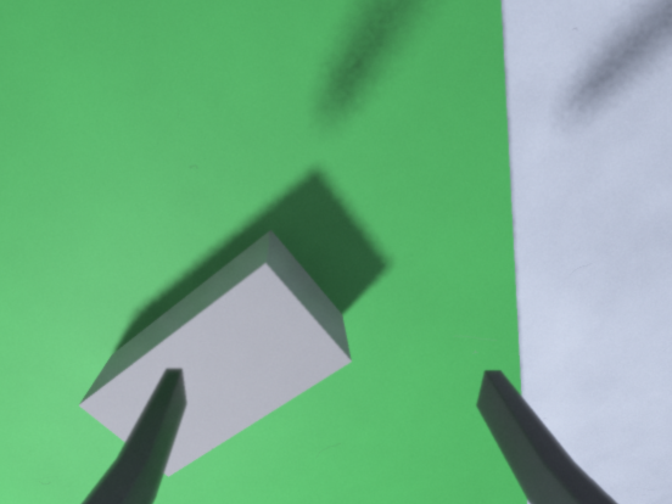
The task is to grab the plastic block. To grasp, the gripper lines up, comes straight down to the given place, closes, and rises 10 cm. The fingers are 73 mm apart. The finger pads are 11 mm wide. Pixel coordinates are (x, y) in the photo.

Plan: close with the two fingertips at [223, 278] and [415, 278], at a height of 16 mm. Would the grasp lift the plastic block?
No
